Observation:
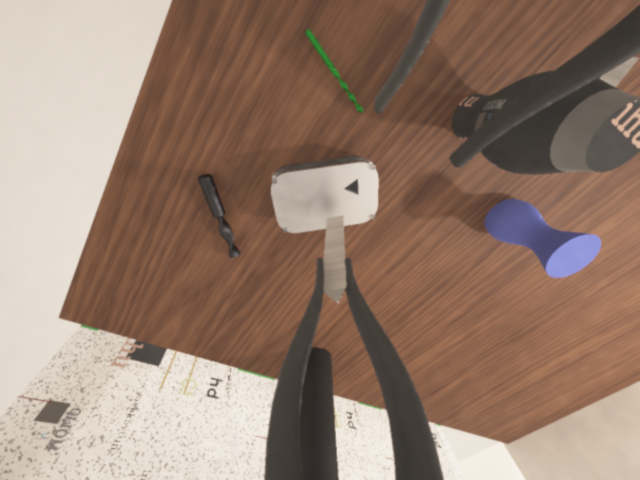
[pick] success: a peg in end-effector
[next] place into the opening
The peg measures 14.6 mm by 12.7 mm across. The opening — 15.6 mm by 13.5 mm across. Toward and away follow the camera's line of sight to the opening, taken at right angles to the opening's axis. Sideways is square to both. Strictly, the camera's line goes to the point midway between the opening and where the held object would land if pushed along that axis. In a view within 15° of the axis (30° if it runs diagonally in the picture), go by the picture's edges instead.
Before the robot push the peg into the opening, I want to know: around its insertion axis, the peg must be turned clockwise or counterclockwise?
Counterclockwise
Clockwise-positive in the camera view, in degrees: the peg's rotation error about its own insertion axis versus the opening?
21.8°
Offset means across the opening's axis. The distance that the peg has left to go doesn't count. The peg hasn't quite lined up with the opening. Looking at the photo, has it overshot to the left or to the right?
It has overshot to the left.
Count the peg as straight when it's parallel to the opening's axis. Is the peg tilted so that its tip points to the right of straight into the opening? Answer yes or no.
yes
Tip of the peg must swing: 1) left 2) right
1
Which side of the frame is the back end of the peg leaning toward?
Left
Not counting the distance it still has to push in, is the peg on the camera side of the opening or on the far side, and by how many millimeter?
On the far side, 13.3 mm.
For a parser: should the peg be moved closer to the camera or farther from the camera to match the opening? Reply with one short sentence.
It should be moved closer to the camera.
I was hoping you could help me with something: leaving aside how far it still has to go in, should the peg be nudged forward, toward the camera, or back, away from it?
forward
